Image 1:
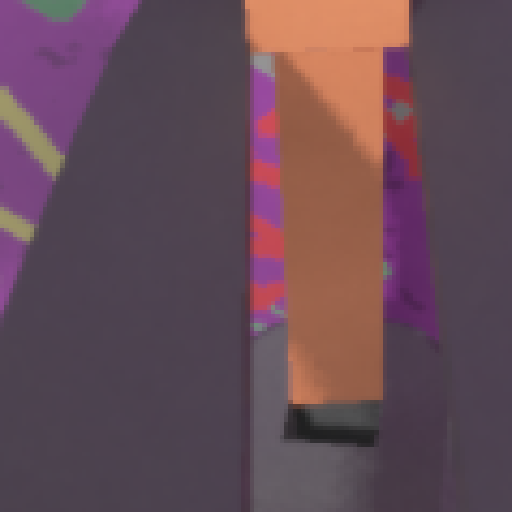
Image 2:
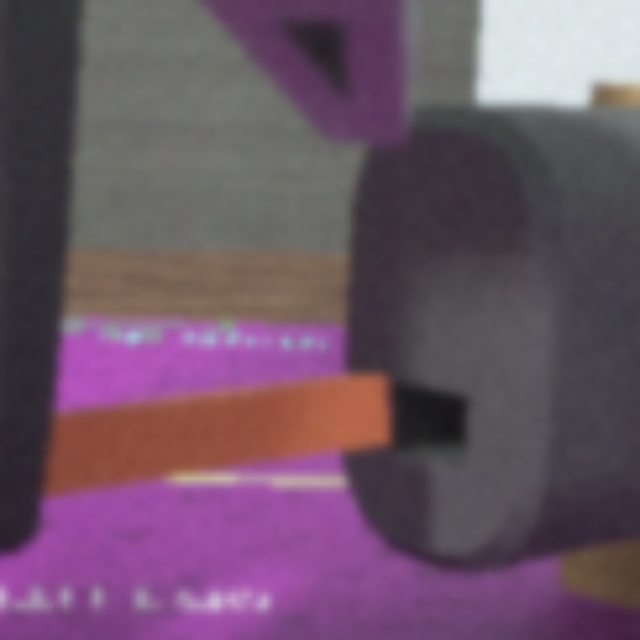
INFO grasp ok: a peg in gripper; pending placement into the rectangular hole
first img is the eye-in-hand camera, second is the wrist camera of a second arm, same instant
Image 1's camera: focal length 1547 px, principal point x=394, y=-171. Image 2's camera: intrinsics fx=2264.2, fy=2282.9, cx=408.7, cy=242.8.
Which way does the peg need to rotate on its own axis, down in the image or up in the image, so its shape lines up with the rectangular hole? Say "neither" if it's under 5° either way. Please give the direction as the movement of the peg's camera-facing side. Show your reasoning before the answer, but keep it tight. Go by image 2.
Across its tip, its midline runs from x=353, y=375 to x=359, y=442
Matched to the rectangular hole, that would run from x=357, y=376 to x=354, y=441
So it's rolled about 10° up in the image
Answer: Down
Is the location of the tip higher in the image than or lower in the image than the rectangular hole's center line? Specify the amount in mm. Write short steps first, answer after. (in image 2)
Tip at x=356, y=408, rectangular hole at x=429, y=423
Gap along the axis ≈ 8.8 mm
Pushed straight in, it lands at x=423, y=399
Its miss has a component of 24.7 px up in the image
Scale that way ≈ 10.92 px/mm
Offset = 24.7 / 10.92 = 2.3 mm
Answer: 2.3 mm higher
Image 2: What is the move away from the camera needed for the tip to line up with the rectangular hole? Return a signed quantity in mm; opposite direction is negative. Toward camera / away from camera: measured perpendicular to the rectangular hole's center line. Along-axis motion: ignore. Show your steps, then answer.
Image 2: tip at x=356, y=408, rectangular hole at x=429, y=423
Image 1: tip at x=336, y=378, rectangular hole at x=333, y=414
Let g be the gap along the axis, d the offset away from image 2's camera, and s the offset downward in image 2
s ≈ -2.3 mm
In image 2 it looks 6.3 mm out along the axis: 0.69 g + 0.73 d + 0.01 s = 6.3
In image 1 it looks 0.5 mm across the axis (right is positive): 1.0 d - 0.07 s = 0.5
Solving: g = 8.8 mm, d = 0.3 mm
Answer: -0.3
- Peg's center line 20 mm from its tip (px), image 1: x=332, y=235
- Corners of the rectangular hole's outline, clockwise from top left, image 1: x=292, y=381, x=383, y=389, x=375, y=447, x=281, y=439
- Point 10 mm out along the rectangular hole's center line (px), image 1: x=329, y=351
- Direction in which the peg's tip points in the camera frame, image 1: [0.00, 0.83, 0.56]
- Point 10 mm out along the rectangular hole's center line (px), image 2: x=353, y=435
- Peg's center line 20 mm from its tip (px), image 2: x=184, y=433
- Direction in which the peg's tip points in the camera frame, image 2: [0.70, -0.05, 0.71]
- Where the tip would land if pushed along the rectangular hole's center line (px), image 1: x=339, y=433
